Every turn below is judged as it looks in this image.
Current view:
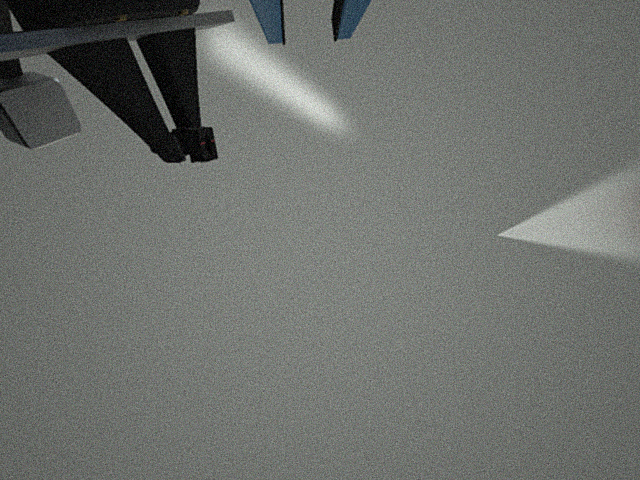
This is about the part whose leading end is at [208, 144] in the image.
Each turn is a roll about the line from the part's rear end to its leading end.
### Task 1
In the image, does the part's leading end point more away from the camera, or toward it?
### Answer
Toward

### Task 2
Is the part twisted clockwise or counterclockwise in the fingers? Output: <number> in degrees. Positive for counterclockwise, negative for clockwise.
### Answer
-11

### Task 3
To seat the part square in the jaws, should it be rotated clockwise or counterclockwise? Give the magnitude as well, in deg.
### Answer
Counterclockwise, 11°
